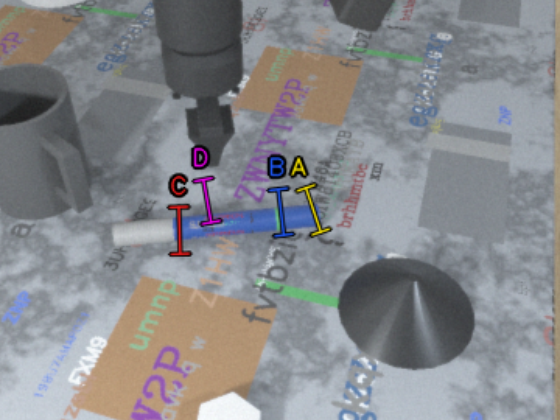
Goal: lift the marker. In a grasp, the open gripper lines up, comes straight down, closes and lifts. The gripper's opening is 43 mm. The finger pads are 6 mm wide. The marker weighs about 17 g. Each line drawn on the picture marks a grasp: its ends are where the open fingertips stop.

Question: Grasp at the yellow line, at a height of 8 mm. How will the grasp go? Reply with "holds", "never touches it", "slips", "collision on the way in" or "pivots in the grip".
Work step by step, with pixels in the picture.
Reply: Open fingertips: (305, 188) and (320, 231)
Way in: clear.
The fingers overlap it by 8 mm from their tips.
Width at the pads: 15 mm
Once gripped, the pads press on it about 5° from head-on.
Weight: about 17 g
Center of mass: (216, 224), 69 mm horizontally from the middle of where it's gripped
The pads can hold that.
Answer: holds
